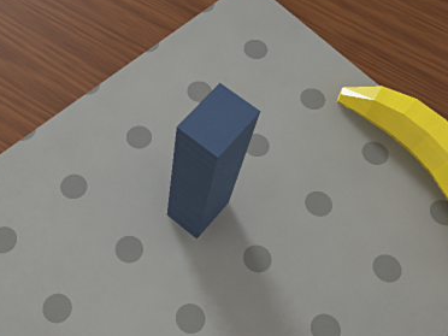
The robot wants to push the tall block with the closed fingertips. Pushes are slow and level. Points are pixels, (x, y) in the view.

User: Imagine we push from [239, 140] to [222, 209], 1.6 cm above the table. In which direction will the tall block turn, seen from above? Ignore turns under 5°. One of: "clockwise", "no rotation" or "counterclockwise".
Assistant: clockwise
